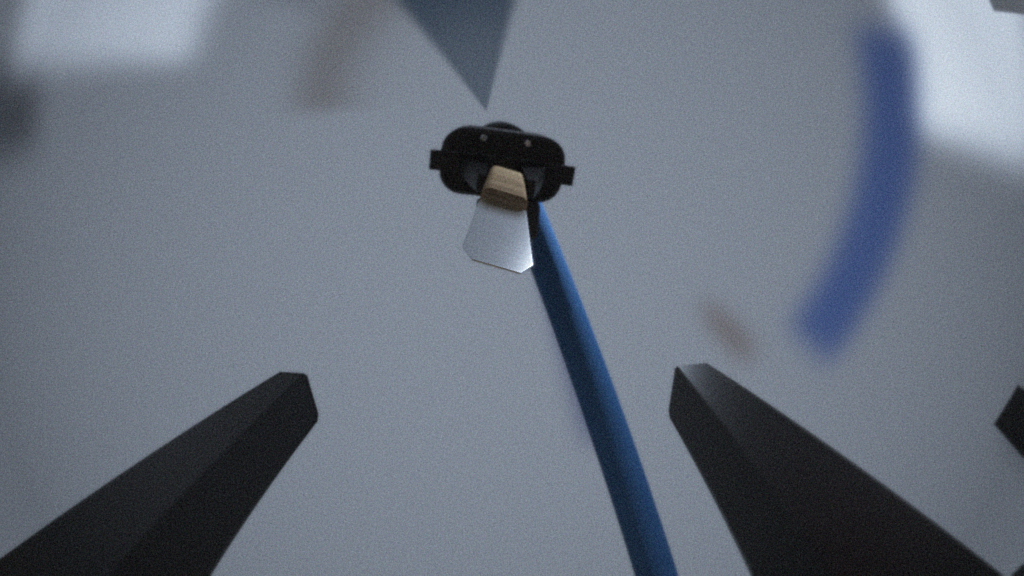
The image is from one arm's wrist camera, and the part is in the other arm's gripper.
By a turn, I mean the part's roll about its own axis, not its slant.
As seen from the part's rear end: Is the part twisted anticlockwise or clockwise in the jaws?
Anticlockwise

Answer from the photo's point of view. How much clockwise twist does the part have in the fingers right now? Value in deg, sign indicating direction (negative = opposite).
10

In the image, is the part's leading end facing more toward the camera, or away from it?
Toward

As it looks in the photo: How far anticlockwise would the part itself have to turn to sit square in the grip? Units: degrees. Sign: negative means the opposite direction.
10

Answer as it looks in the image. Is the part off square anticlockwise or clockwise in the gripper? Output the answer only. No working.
Clockwise
